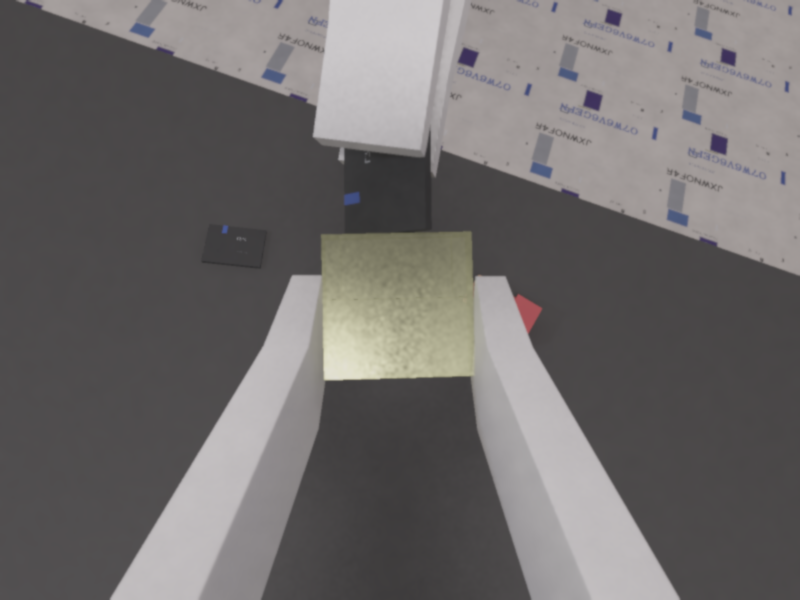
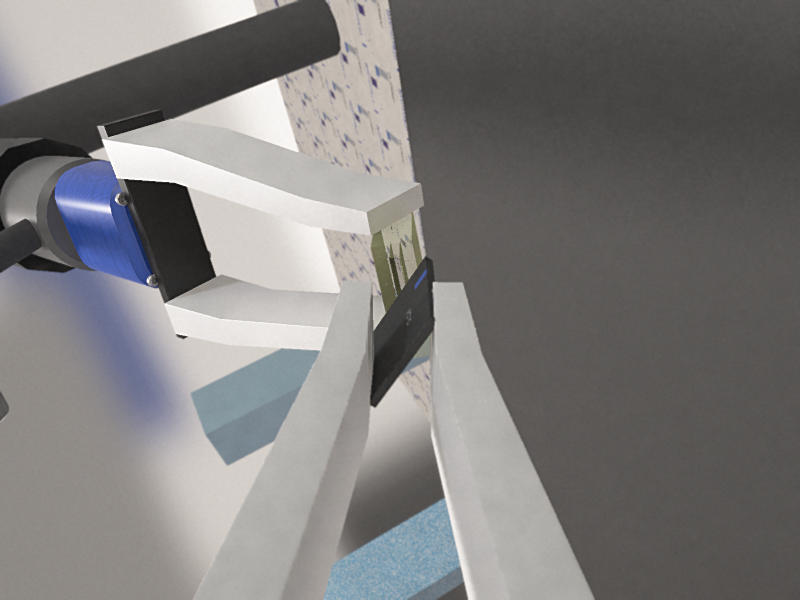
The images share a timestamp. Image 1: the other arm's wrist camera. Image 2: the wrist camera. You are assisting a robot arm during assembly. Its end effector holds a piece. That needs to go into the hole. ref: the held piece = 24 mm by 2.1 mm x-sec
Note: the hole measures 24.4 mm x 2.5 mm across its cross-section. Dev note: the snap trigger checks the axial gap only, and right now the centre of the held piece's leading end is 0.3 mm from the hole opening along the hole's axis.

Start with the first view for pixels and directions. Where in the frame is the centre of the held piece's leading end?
[385, 235]
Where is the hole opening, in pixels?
[395, 236]
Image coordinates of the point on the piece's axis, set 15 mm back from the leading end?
[385, 167]
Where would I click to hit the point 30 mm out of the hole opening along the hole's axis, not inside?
[392, 100]
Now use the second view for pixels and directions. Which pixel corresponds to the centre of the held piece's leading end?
[402, 296]
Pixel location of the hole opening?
[403, 303]
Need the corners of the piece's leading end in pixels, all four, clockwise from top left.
[425, 255], [432, 259], [380, 333], [373, 330]
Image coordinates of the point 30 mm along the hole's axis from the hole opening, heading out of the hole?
[402, 366]
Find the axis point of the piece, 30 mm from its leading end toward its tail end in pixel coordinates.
[401, 359]
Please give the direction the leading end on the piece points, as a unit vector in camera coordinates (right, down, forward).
[0.01, -0.45, 0.89]
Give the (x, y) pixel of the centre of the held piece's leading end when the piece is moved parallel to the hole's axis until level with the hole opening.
[402, 295]
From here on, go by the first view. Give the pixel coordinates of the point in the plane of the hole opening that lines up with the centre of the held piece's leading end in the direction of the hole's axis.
[385, 236]
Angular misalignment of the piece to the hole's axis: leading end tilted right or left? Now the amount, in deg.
Left, 0.8 degrees
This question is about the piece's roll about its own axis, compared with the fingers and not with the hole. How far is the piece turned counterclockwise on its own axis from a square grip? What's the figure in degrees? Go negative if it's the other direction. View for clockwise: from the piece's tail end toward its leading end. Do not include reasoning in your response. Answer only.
-31.2
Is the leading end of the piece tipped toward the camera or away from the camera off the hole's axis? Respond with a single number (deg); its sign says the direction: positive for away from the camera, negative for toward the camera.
-0.3
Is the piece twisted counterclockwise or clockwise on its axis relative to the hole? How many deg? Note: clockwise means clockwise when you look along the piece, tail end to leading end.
Clockwise, 43.2 degrees
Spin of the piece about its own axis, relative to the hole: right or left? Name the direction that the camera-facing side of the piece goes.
Left
